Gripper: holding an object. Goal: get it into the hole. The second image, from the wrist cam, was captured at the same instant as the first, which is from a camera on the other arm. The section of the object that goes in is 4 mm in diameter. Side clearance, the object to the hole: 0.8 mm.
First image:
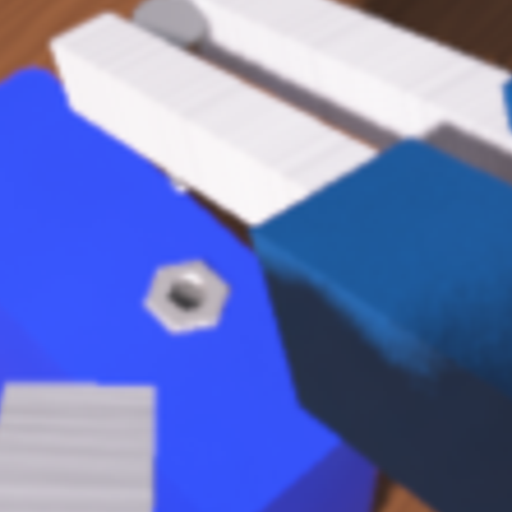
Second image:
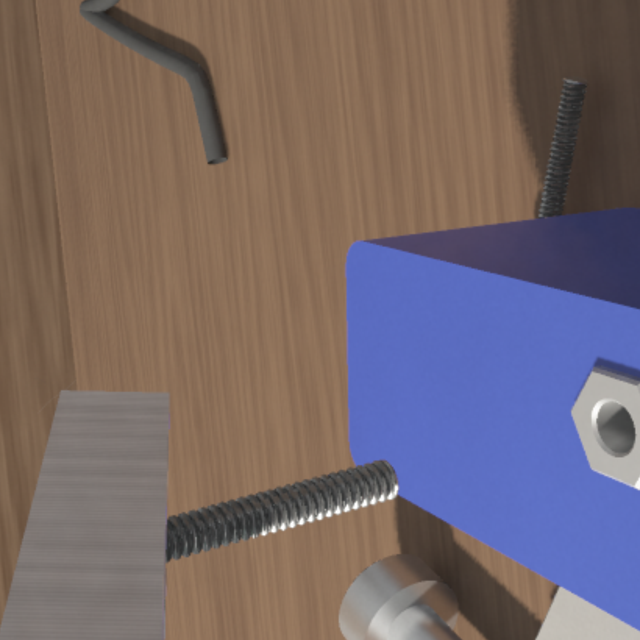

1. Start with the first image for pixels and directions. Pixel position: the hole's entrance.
[187, 293]
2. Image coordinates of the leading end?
[183, 178]
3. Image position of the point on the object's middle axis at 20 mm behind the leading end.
[174, 86]
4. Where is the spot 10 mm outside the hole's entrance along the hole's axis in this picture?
[186, 255]
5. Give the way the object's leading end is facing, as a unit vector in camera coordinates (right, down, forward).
[0.07, 0.63, 0.77]
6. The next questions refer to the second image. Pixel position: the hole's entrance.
[613, 427]
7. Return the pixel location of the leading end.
[388, 478]
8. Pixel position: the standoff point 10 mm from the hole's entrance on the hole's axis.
[538, 444]
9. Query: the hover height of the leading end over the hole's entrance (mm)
28.3 mm
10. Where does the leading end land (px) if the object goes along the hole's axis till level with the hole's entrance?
[611, 428]
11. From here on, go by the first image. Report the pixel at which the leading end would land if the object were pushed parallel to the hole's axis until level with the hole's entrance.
[185, 293]
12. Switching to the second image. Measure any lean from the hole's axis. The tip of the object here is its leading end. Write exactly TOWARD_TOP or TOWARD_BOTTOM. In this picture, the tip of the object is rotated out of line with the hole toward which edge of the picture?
TOWARD_TOP
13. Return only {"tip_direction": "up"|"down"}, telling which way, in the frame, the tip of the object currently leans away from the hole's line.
{"tip_direction": "up"}
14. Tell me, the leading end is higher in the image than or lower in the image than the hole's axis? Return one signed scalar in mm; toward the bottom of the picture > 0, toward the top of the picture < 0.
0.1
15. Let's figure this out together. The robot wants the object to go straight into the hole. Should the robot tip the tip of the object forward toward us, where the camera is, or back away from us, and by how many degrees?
Back away from us, 2 degrees.
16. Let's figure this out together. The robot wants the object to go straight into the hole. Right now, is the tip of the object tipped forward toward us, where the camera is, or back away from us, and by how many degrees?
Forward toward us, 2 degrees.
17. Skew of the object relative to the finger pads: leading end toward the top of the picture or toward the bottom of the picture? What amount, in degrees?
Up, 3°
